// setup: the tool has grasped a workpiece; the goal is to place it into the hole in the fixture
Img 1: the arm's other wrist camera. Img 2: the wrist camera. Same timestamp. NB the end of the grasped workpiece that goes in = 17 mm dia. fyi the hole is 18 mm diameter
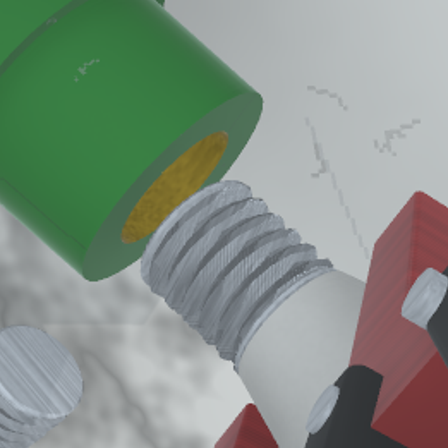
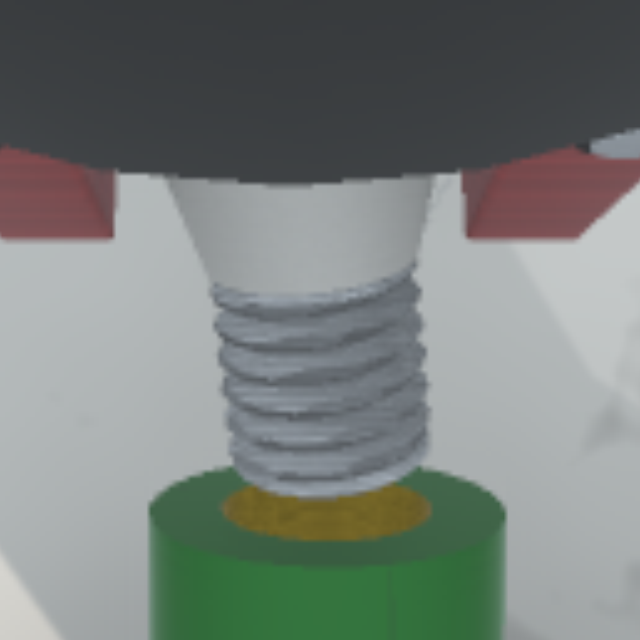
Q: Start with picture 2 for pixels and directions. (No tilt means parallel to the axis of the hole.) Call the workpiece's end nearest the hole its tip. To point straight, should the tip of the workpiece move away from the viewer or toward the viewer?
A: toward

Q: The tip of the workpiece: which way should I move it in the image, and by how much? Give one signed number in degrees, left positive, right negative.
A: 5°

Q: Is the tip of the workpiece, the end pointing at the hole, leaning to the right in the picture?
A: Yes

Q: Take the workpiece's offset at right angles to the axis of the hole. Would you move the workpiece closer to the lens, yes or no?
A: No
